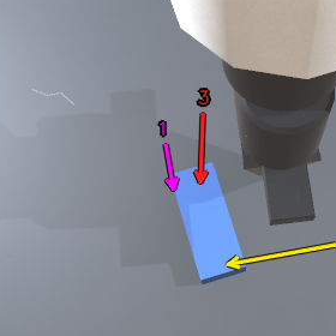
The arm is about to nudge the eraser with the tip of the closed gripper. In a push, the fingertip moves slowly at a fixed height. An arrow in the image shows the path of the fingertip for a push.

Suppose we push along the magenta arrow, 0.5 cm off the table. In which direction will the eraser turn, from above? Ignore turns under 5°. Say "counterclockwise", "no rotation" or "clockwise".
counterclockwise
